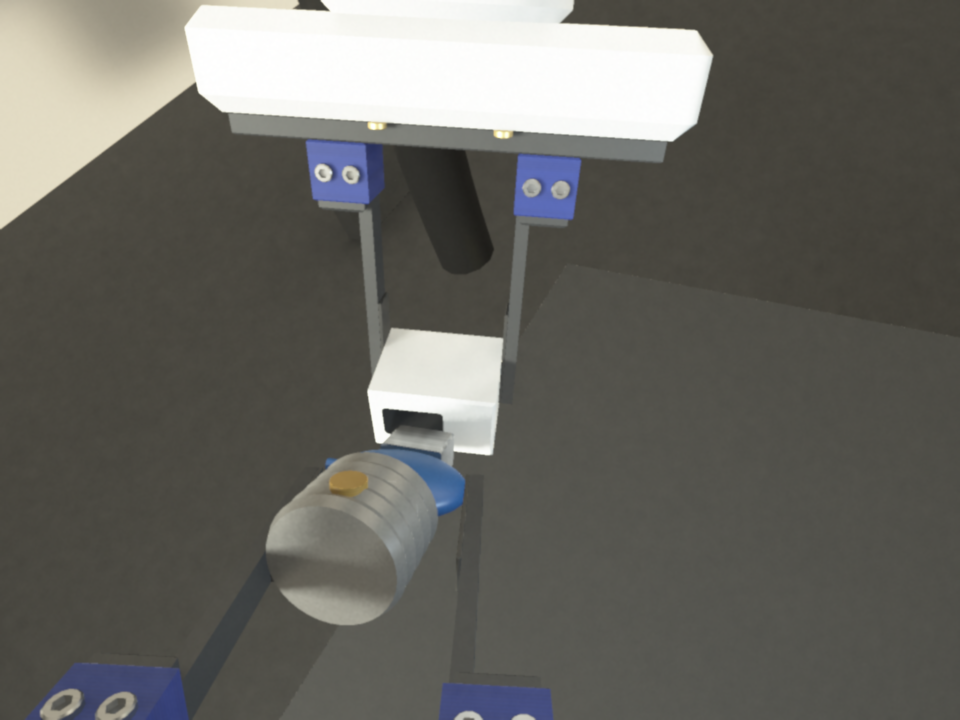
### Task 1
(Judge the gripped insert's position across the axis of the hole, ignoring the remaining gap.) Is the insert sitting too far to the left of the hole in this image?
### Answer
No
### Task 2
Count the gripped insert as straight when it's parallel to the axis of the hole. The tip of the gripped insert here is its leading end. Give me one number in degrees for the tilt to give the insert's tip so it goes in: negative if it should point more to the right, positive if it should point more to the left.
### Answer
+13°
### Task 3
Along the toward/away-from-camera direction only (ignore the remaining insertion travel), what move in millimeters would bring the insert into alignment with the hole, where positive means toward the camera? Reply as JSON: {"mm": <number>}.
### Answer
{"mm": 1.8}
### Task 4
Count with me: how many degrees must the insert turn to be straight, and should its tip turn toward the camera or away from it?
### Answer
25 degrees, toward the camera.
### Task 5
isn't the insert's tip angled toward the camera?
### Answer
no
